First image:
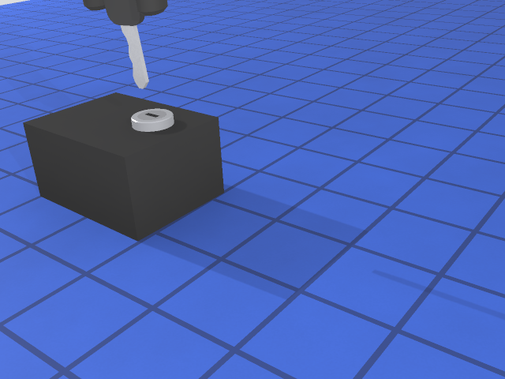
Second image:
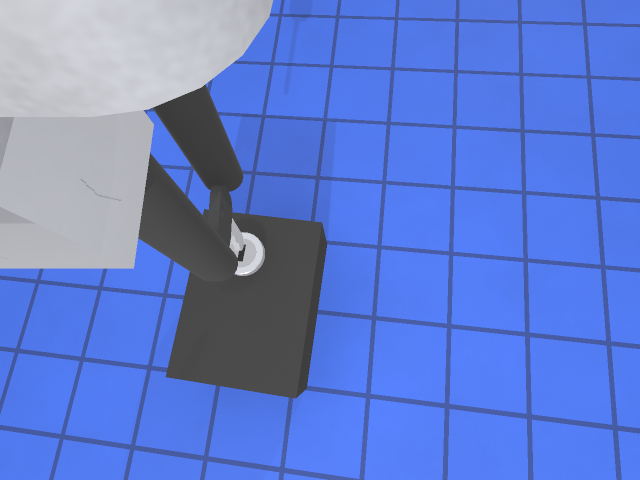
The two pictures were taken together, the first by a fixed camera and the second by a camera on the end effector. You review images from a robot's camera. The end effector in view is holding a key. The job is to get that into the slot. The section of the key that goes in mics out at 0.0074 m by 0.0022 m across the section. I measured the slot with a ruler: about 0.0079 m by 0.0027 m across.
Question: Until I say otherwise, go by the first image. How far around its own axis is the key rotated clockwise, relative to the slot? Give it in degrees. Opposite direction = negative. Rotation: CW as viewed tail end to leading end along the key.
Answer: -8
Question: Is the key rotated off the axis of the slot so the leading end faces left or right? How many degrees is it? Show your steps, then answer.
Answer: Leading end at (142, 87)
30 mm back along its center line: (127, 20)
If it were straight, that would be at (133, 18)
The difference has a component of 6.2 px left
At about 2.4 px/mm, that's 6.2 / 2.4 = 2.6 mm
Its tail end leans asin(2.6 / 30) = 5° that way, so its leading end points right
=> right, 5°
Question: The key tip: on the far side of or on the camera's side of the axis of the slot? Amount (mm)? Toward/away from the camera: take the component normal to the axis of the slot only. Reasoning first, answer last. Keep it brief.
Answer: The first image: leading end at (142, 87), slot at (152, 115)
The second image: leading end at (240, 245), slot at (241, 252)
Let g be the gap along the axis, d the offset away from the first image's camera, and s the offset to the right in the first image
s ≈ -2.6 mm
In the first image it looks 12.5 mm out along the axis: 0.95 g + 0.32 d = 12.5
In the second image it looks -2.1 mm across the axis (down is positive): 0.99 d - 0.13 s = -2.1
Solving: g = 14.0 mm, d = -2.5 mm
=> camera's side, 2.5 mm
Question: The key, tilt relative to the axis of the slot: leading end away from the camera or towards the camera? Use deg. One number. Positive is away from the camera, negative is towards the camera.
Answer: 4
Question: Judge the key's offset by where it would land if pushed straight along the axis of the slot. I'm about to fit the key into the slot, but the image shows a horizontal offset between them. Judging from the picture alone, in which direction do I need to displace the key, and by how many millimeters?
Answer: Right, 2.6 mm.
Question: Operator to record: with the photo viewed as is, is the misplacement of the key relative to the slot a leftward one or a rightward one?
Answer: Leftward
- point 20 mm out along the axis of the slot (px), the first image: (146, 72)
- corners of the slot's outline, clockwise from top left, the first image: (144, 114), (148, 112), (159, 115), (155, 117)
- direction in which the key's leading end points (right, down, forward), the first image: [0.12, 0.84, 0.53]
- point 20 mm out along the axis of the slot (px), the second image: (227, 241)
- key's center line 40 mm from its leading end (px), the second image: (219, 215)
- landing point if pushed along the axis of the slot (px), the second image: (249, 253)
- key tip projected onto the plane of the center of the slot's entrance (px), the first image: (146, 117)
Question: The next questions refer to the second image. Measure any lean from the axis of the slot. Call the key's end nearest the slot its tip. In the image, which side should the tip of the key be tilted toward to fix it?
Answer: Right
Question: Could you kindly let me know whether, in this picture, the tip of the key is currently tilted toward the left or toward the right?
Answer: The tip is tilted toward the left.
